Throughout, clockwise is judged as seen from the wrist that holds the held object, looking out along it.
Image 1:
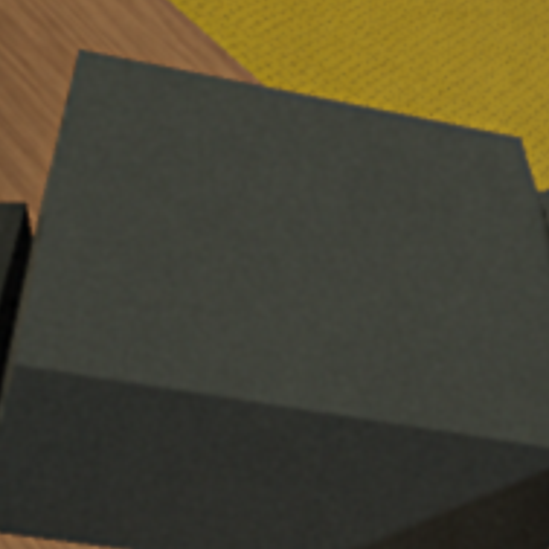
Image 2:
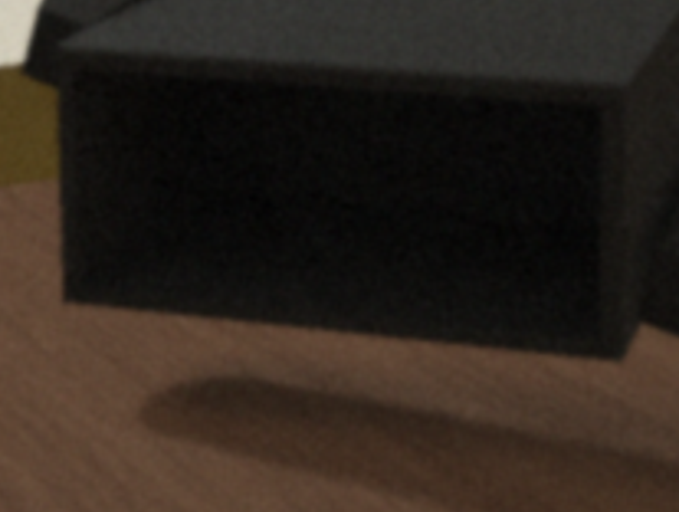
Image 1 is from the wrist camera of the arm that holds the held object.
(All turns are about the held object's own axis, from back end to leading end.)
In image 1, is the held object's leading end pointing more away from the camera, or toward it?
away

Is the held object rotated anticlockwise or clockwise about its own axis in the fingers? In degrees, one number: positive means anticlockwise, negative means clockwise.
-17

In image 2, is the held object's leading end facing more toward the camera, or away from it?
toward
